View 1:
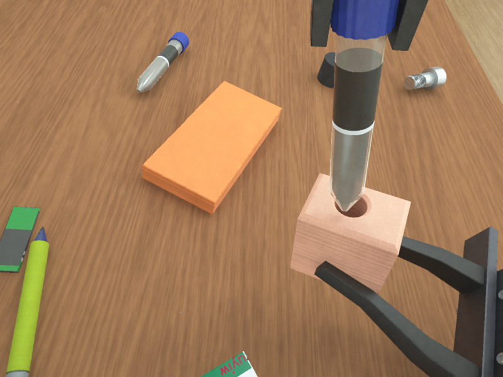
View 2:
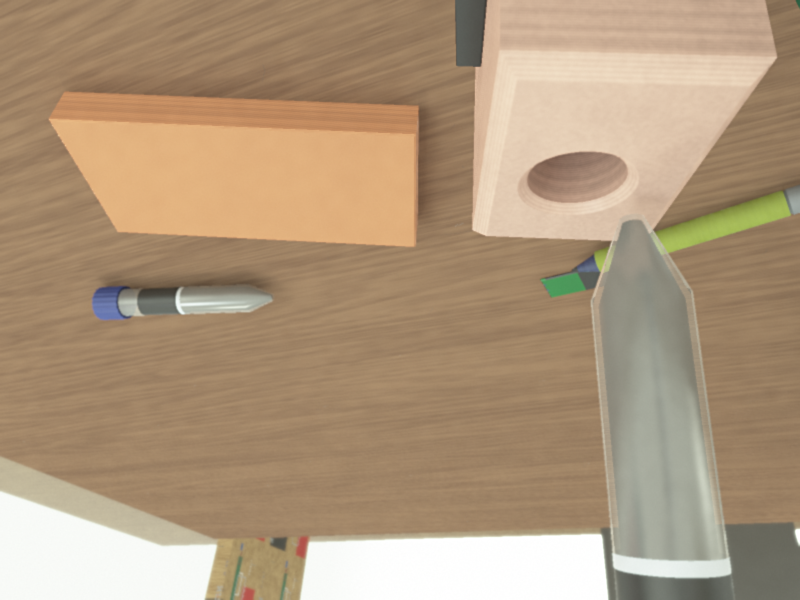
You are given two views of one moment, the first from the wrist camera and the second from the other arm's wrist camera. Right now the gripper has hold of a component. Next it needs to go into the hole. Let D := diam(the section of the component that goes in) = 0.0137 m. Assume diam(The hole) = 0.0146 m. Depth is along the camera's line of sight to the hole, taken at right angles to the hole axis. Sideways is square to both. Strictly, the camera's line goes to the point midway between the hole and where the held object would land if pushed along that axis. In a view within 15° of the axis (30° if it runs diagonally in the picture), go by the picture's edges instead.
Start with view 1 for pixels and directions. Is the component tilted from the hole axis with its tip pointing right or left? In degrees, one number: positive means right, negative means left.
6
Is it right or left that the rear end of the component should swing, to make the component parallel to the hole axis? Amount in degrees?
6° right
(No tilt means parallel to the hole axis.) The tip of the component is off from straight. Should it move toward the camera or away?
toward
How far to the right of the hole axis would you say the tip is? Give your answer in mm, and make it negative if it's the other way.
-2
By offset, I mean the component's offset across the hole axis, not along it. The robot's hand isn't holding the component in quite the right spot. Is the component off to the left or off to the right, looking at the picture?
It's off to the left.
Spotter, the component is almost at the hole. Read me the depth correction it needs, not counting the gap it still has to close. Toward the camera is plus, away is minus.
-8 mm
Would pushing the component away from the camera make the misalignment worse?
No
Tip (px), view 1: x=344, y=208
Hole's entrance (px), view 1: x=351, y=202
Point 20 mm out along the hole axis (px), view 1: x=361, y=170
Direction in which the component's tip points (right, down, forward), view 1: [0.11, 0.67, 0.73]
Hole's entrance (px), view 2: x=577, y=186
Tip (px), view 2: x=631, y=218
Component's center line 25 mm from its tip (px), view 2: x=650, y=387
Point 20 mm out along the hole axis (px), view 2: x=583, y=311
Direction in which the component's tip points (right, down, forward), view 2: [0.00, -0.96, 0.27]
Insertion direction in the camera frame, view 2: [0.06, -0.93, 0.37]
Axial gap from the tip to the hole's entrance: 4 mm
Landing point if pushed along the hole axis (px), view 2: x=629, y=194
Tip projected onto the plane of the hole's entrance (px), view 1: x=342, y=214
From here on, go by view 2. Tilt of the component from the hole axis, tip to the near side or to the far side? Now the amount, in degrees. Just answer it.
7° to the near side
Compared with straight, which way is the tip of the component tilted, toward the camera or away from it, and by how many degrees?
Toward the camera, 7°
